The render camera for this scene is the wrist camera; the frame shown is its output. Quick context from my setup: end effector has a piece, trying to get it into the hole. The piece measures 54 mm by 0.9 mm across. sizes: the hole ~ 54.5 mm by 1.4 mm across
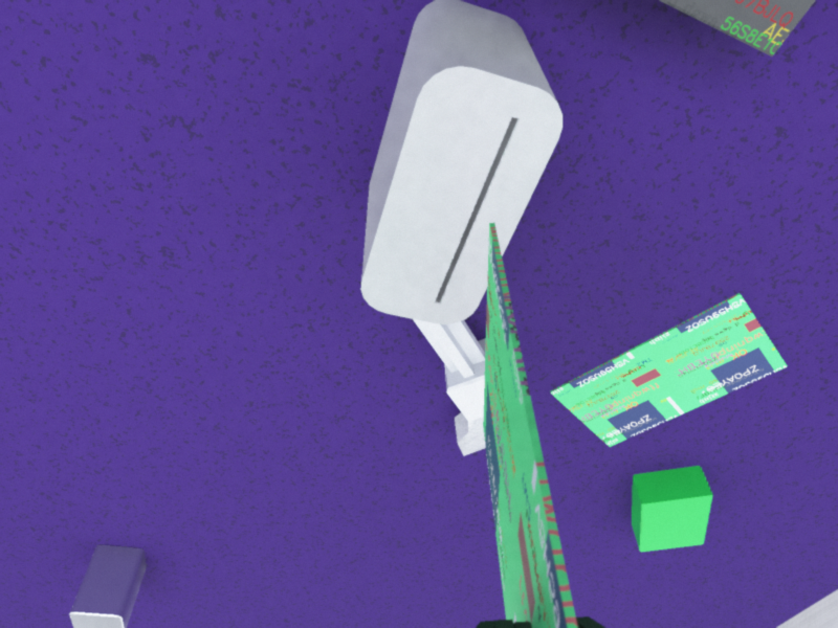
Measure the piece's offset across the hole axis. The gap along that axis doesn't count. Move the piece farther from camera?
No
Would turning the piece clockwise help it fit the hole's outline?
Yes.
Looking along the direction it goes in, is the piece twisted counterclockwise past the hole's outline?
Yes.
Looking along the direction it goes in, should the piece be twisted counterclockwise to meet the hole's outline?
No.
